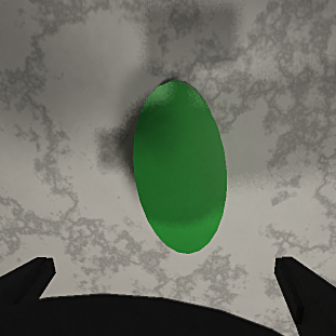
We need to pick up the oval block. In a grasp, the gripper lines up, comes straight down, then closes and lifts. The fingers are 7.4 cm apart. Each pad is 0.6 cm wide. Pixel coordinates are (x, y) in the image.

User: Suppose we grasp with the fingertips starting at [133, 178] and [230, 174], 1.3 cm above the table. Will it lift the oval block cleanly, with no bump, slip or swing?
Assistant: Yes.
